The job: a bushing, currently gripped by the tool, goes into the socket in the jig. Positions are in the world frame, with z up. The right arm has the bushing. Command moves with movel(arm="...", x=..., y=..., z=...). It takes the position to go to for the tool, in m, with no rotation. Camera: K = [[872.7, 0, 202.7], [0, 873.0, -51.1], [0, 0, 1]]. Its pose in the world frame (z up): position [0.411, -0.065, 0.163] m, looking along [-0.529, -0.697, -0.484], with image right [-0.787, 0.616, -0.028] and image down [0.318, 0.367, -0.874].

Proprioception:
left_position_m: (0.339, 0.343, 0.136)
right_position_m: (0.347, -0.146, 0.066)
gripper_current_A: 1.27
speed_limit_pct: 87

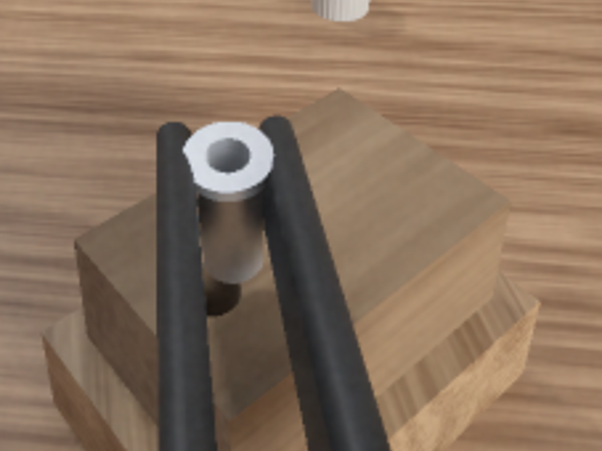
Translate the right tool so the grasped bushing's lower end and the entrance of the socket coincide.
movel(arm="right", x=0.351, y=-0.147, z=0.059)
